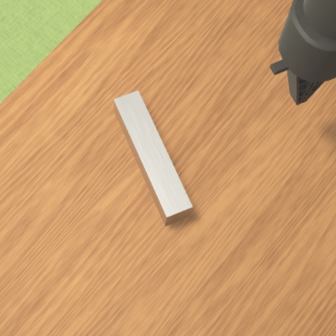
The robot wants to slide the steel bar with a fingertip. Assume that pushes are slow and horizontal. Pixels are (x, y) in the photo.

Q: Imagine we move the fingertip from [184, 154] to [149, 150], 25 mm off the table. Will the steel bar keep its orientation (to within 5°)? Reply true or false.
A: true
